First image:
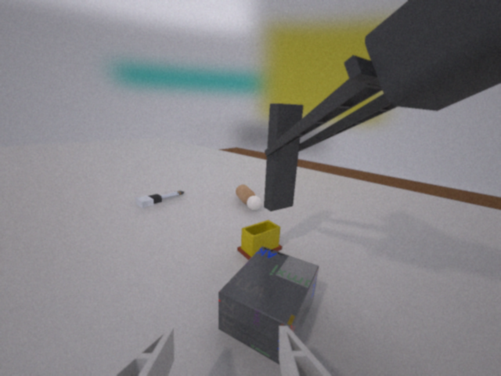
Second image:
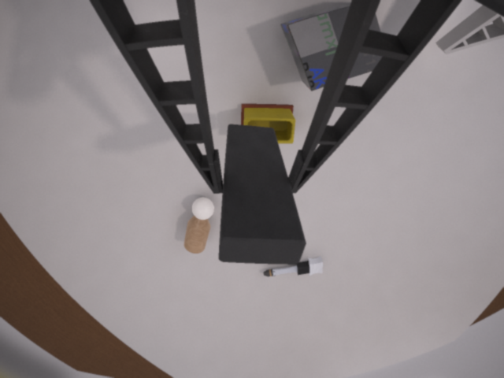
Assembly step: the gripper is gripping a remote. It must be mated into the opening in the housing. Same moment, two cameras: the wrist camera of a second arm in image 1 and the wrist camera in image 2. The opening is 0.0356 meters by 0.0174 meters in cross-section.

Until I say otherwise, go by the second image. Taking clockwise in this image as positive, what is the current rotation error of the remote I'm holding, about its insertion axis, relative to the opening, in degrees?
+5.5°

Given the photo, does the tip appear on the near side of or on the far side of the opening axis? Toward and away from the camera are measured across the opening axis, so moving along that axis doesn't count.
Near side

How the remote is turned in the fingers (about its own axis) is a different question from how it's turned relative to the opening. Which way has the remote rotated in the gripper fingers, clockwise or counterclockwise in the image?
Clockwise

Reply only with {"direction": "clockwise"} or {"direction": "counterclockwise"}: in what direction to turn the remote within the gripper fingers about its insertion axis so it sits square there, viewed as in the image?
{"direction": "counterclockwise"}

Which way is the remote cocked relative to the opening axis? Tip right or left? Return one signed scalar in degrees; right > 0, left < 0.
-0.4
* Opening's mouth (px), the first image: (261, 227)
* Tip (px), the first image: (278, 206)
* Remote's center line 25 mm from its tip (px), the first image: (280, 185)
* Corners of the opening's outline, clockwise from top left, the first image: (244, 228), (268, 220), (278, 226), (253, 235)
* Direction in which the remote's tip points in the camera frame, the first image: [-0.04, 0.95, 0.32]
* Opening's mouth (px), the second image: (269, 131)
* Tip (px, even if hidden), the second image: (250, 134)
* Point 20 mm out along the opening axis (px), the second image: (272, 141)
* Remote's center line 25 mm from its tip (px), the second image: (251, 150)
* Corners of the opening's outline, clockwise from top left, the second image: (247, 120), (292, 121), (290, 141), (247, 140)
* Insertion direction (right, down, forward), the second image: [-0.04, -0.58, 0.81]
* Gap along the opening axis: 24 mm
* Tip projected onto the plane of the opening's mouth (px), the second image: (249, 122)
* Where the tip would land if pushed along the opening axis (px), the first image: (276, 226)

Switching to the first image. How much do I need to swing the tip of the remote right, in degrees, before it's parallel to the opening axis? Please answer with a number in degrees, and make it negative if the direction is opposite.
-0.4

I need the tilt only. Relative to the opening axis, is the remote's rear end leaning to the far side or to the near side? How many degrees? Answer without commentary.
0.2° to the near side
